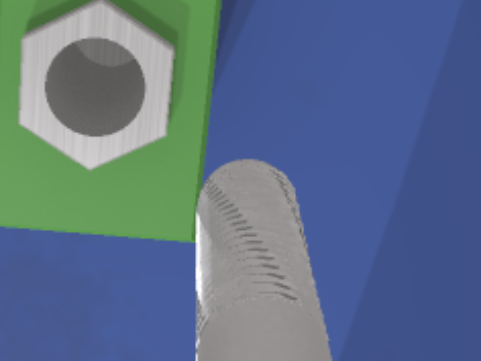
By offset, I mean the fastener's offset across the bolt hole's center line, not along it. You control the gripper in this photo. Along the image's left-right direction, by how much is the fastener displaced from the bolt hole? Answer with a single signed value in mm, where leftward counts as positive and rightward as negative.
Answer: -25.0 mm

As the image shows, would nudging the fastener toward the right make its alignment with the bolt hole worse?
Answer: Yes

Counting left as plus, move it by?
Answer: 25.0 mm

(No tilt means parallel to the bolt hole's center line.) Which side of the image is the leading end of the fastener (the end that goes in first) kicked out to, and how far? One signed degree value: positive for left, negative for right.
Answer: -2°

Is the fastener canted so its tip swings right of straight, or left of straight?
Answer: Right

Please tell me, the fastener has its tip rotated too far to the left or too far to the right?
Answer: Too far to the right.

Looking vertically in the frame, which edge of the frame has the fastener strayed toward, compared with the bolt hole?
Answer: The bottom edge

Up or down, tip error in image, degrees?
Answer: Up 2°

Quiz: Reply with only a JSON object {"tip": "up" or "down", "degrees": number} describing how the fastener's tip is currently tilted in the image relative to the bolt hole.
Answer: {"tip": "up", "degrees": 2}

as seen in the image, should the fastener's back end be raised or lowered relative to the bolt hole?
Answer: it should be raised.
